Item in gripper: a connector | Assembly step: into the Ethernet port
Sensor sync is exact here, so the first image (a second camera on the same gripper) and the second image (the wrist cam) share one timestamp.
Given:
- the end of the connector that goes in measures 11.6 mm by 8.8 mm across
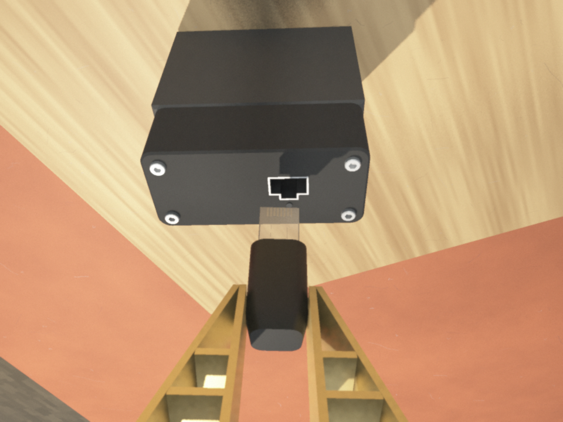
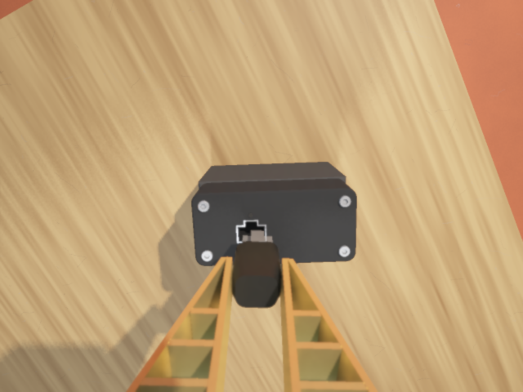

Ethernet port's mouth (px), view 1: (288,186)
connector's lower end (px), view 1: (279,214)
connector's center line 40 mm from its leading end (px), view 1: (276,331)
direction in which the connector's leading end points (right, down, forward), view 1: [0.02, -0.72, 0.70]
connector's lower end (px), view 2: (257,243)
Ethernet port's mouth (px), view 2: (251,233)
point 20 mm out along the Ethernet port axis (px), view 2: (250,250)
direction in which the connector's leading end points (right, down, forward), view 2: [0.00, -0.23, 0.97]
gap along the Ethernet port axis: 13 mm
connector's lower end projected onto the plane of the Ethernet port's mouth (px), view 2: (257,233)
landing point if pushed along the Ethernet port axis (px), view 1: (280,186)

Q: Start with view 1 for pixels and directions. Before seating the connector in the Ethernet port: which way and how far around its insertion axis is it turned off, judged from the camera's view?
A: clockwise 3°

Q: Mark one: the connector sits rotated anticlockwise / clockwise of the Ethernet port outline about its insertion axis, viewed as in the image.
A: clockwise

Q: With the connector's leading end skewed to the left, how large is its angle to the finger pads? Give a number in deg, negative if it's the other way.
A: 0
